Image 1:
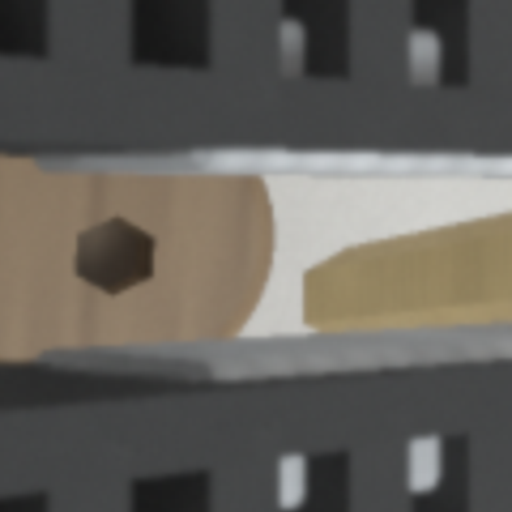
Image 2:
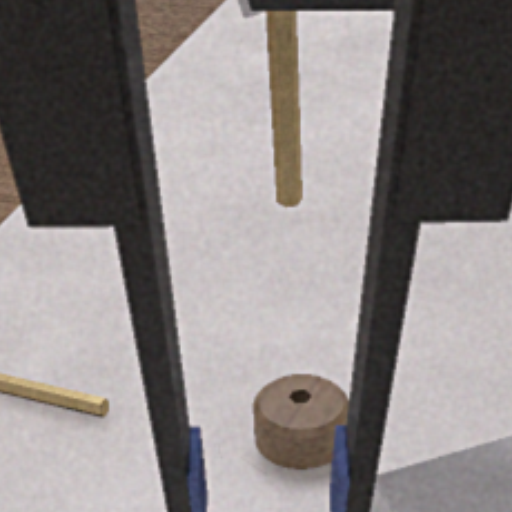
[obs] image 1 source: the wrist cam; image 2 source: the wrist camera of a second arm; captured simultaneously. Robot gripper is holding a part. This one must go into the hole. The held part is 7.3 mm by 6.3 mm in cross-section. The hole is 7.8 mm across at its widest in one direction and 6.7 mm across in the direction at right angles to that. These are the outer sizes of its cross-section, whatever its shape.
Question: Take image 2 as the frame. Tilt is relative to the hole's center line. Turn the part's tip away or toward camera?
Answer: toward
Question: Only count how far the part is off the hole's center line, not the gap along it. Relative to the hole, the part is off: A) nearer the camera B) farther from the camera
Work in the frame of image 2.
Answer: B
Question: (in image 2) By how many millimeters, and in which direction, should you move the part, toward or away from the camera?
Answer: 2.9 mm toward the camera
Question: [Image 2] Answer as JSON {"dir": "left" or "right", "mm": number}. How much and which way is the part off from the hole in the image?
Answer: {"dir": "left", "mm": 2.9}
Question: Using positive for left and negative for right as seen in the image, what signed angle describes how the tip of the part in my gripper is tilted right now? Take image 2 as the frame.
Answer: -2°
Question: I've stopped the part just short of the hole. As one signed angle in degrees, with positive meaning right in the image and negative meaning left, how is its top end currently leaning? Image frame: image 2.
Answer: -2°
